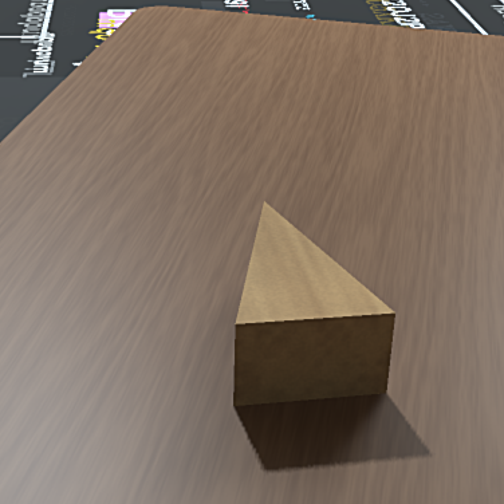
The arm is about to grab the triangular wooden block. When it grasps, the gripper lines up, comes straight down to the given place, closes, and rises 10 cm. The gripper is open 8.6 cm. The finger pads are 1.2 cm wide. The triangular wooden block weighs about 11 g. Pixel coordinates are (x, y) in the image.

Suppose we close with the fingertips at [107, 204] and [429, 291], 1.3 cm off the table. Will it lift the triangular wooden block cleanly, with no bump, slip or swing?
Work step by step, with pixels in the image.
Way in: clear.
The fingers overlap it by 0.7 cm from their tips.
Width at the pads: 1.8 cm
Once gripped, the pads press on it about 15° from head-on.
Weight: about 11 g
Center of mass: [294, 313], 2.4 cm horizontally from the middle of where it's gripped
The pads can hold that.
Answer: Yes
